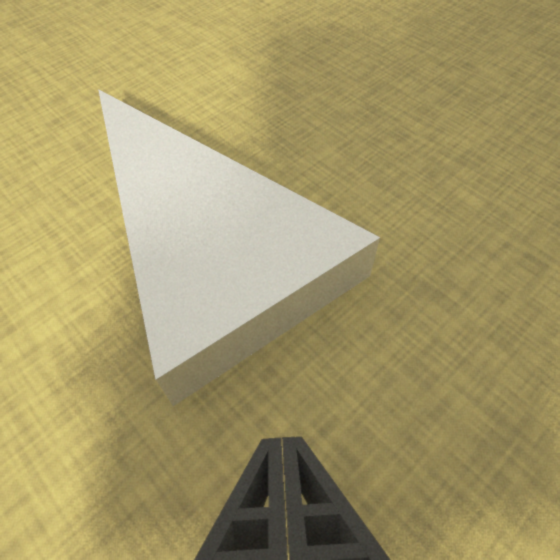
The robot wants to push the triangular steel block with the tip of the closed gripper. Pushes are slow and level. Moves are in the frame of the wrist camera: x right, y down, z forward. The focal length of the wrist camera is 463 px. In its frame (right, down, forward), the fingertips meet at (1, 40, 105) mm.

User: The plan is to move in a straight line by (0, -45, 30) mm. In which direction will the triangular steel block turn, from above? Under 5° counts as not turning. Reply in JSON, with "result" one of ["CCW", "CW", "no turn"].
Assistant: {"result": "CCW"}
